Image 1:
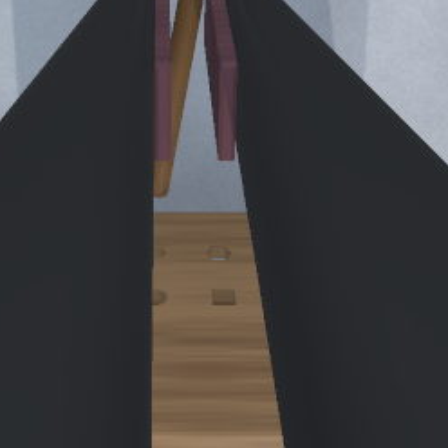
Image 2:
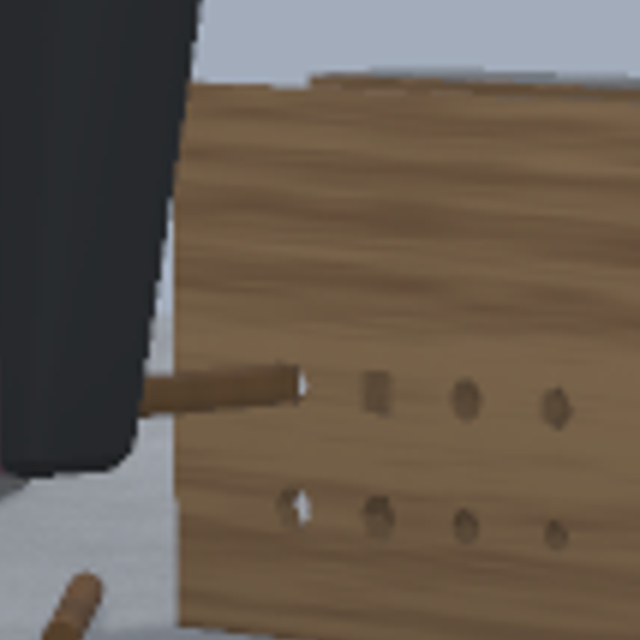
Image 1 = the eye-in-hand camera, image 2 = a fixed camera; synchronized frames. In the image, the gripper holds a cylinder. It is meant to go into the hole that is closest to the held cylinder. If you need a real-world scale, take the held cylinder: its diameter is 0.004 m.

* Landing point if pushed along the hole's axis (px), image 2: [464, 366]
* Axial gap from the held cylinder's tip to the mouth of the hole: 0.025 m

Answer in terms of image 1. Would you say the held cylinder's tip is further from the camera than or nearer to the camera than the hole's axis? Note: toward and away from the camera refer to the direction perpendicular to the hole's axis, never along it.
Nearer
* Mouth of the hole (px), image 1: [155, 297]

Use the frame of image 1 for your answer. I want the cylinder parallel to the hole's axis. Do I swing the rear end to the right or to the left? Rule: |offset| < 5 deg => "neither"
Left
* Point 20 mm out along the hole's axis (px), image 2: [321, 415]
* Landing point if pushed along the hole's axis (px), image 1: [157, 310]
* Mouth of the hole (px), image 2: [466, 400]
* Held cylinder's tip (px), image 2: [283, 383]
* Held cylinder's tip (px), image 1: [156, 190]
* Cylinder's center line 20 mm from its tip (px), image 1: [175, 84]
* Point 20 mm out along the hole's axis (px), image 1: [155, 203]
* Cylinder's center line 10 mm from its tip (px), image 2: [197, 391]
